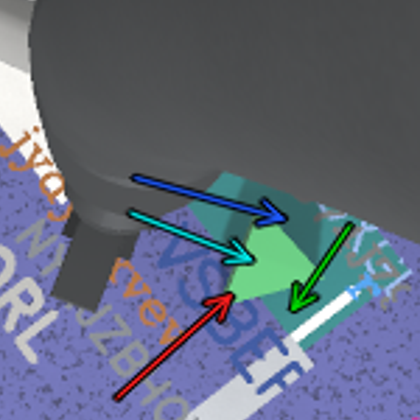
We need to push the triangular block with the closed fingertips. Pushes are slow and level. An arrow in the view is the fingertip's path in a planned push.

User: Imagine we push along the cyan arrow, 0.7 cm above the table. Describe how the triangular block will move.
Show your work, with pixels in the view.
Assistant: The push goes from [130, 213] to [250, 259].
In the view, it goes mostly right.
The center of mass is at [266, 264].
The push's line passes through the center of mass.
Pushing right, through the center of mass, slides it with almost no turn.
Answer: It slides along with almost no turn.
